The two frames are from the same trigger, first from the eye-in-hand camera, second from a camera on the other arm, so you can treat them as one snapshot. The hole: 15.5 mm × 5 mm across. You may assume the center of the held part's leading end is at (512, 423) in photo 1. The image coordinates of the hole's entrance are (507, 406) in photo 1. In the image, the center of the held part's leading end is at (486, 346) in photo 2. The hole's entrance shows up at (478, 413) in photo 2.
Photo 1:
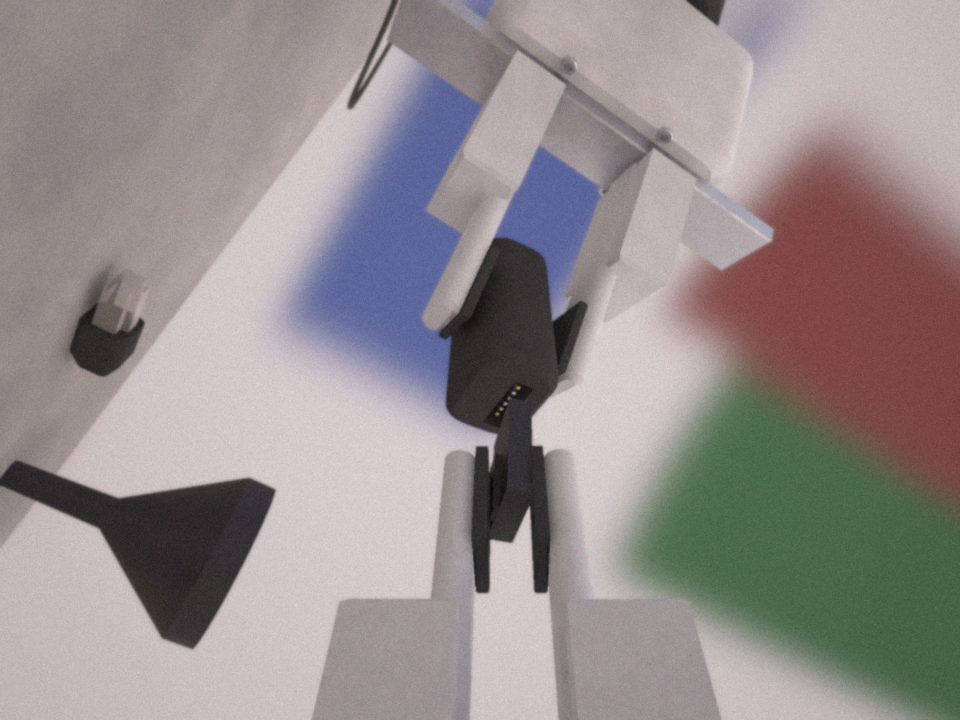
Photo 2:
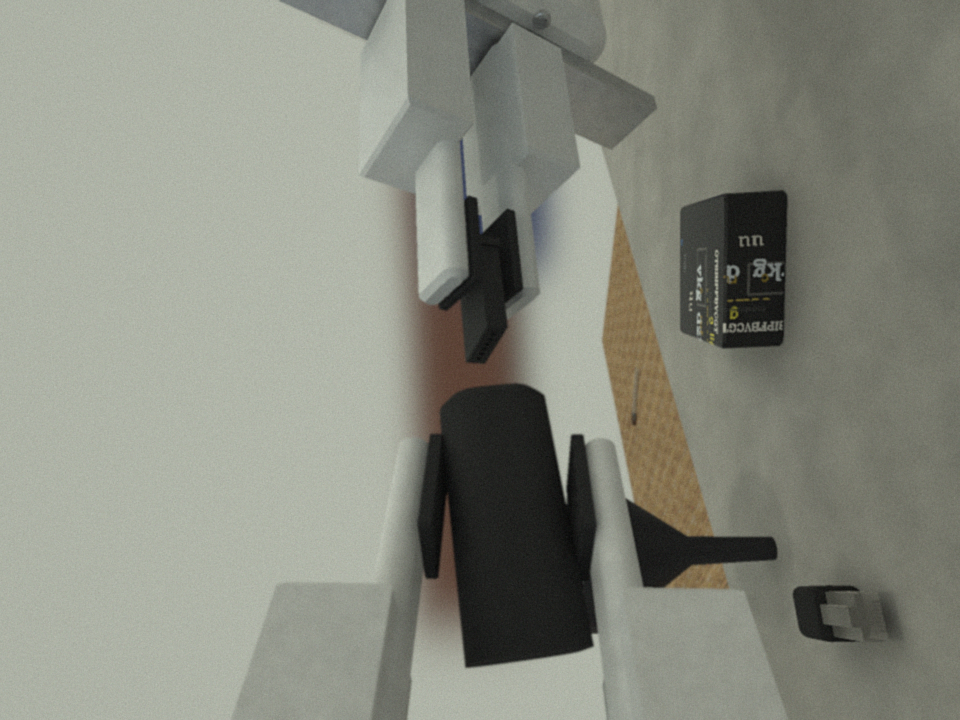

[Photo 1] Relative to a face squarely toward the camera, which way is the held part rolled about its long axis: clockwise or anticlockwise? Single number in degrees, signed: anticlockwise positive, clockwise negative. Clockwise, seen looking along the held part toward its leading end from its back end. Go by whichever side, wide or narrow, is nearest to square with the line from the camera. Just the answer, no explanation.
-13
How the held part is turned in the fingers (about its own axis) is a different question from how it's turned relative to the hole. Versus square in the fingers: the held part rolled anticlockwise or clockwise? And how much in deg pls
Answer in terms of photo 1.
Clockwise, 14°
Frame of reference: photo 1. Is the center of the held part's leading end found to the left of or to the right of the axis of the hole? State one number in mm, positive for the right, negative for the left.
+0.9
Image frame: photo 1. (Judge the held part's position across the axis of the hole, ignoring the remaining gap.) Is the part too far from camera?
No
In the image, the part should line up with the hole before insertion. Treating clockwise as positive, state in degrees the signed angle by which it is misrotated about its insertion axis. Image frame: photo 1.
-16°
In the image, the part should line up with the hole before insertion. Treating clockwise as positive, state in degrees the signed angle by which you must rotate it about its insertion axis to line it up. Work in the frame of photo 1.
+16°
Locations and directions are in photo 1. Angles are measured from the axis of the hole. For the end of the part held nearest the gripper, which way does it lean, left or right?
left
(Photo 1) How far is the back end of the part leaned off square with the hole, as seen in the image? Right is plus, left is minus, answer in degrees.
-2°
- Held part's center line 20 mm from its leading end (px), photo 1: (510, 505)
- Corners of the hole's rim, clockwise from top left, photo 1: (514, 381), (534, 388), (501, 428), (482, 422)
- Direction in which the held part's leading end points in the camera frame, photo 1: [0.06, -0.67, 0.74]
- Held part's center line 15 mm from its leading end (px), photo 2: (479, 287)
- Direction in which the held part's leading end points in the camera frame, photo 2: [0.09, 0.87, -0.48]
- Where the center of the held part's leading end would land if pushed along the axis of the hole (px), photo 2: (493, 397)
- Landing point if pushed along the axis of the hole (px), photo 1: (511, 383)
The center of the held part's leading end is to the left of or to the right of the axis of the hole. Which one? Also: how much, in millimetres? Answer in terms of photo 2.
Right, 3.5 mm
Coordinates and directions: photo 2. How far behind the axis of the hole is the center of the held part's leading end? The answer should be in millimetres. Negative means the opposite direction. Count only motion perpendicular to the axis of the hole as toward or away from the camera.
-6.5
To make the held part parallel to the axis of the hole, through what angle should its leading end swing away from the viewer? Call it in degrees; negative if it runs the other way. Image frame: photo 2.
0
